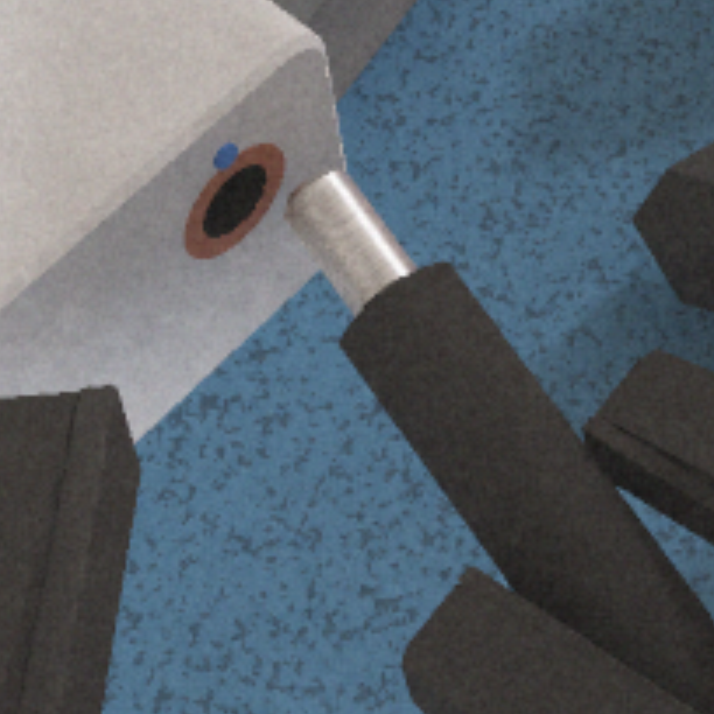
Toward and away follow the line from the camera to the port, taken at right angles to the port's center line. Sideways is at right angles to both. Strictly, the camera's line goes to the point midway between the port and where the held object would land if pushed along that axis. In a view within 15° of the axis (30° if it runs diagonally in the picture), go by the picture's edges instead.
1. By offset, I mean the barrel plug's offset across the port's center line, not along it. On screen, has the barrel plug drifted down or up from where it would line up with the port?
Up

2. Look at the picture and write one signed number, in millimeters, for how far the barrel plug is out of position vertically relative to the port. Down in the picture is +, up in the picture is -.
-4 mm

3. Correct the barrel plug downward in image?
Yes

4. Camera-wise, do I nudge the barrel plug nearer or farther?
nearer

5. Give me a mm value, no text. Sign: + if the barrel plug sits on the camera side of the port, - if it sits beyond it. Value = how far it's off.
-3

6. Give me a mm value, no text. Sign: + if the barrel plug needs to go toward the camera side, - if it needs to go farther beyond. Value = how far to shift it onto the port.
3

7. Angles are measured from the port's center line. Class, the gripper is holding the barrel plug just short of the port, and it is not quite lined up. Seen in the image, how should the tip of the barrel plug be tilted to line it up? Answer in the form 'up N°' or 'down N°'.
down 15.0°

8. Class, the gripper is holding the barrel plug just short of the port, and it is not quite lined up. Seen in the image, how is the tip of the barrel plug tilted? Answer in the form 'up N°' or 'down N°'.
up 15.0°
